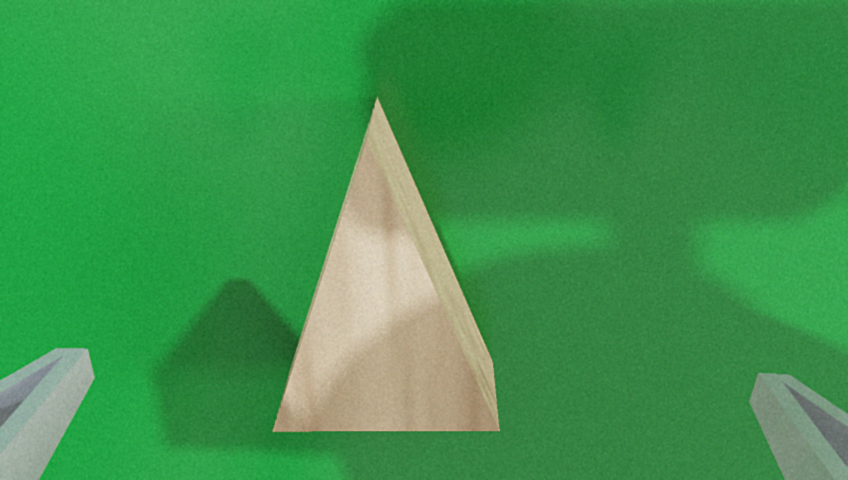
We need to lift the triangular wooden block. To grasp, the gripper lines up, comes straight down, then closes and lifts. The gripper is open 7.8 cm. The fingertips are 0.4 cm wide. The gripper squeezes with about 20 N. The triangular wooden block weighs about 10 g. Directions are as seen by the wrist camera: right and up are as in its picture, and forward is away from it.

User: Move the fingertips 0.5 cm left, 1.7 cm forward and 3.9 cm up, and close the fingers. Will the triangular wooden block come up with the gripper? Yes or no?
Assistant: No

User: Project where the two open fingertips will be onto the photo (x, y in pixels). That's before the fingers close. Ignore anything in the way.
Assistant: (109, 63) and (664, 82)

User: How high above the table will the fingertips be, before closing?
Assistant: 0.7 cm
